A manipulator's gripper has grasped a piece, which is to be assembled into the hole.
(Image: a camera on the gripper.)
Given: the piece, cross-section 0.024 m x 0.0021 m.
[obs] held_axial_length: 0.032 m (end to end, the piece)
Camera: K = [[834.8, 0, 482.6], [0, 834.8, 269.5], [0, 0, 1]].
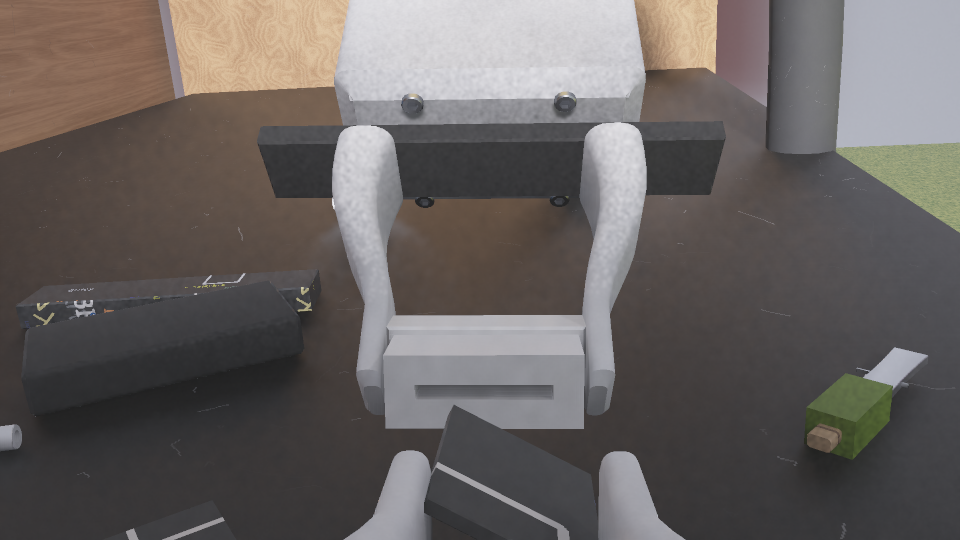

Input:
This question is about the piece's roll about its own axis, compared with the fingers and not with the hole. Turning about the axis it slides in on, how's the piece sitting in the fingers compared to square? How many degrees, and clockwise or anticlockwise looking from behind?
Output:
28 degrees clockwise
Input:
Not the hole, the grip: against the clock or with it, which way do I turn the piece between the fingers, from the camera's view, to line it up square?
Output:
against
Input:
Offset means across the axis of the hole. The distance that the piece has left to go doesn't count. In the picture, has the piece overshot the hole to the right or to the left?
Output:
It has overshot to the right.
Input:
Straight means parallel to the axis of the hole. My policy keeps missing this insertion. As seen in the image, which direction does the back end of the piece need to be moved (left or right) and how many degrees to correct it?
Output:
Right, 2 degrees
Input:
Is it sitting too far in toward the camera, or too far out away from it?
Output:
Too far out away from it
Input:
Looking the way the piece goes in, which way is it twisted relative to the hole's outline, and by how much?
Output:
Clockwise, 28°
